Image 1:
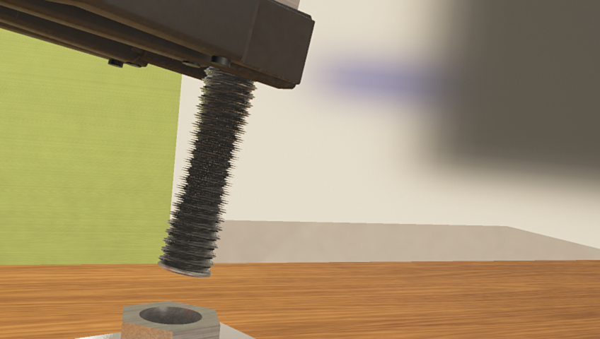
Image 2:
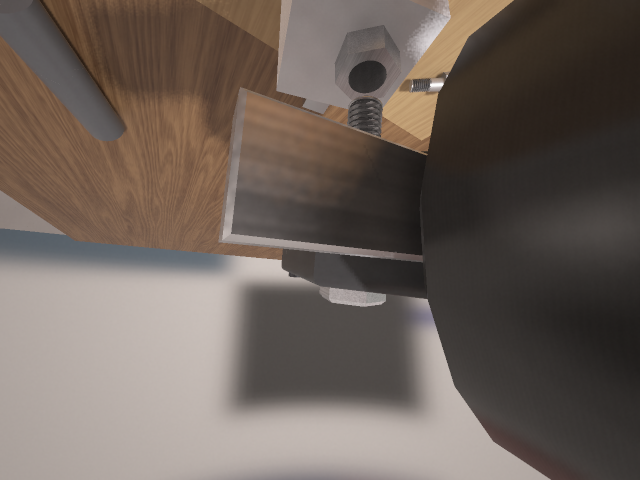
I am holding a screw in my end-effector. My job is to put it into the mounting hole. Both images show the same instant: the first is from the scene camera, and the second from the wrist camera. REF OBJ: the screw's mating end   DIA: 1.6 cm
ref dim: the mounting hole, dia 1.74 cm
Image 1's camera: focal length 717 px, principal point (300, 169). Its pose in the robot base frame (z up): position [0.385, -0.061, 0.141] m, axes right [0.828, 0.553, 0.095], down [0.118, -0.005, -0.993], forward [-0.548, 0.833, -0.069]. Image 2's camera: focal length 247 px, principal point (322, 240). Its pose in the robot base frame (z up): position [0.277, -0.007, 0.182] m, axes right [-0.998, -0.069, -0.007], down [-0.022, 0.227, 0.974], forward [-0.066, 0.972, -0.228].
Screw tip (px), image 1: (183, 271)
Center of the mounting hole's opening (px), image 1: (170, 315)
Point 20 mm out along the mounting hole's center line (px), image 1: (176, 244)
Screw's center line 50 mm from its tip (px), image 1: (226, 98)
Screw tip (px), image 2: (365, 106)
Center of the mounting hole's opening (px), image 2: (367, 78)
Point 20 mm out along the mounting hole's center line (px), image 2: (368, 115)
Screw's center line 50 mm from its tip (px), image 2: (357, 213)
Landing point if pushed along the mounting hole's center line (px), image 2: (364, 84)
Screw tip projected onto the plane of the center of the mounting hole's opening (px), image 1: (180, 313)
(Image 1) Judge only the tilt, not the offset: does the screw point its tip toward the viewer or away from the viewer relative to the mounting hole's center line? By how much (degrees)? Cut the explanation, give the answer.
Toward, 4°
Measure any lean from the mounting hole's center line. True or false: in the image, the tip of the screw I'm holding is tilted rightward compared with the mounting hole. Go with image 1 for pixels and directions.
False
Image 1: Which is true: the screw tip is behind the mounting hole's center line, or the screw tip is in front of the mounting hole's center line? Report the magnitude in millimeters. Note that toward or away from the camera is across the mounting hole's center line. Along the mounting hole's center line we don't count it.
Behind, 2.2 mm
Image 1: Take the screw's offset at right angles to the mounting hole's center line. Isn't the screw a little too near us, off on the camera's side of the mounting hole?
No
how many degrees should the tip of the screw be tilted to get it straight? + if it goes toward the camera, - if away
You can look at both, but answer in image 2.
-8°
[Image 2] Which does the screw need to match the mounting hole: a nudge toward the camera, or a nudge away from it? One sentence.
It needs a nudge toward the camera.
